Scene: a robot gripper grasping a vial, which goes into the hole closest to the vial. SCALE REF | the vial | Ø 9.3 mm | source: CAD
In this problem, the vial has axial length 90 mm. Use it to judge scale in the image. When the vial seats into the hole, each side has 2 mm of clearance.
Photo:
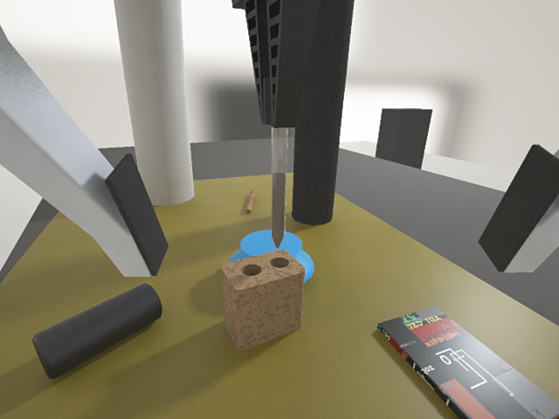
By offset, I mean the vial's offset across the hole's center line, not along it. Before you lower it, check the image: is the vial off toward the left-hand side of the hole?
Yes
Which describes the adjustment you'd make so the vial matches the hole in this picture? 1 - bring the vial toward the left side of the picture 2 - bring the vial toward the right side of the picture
2
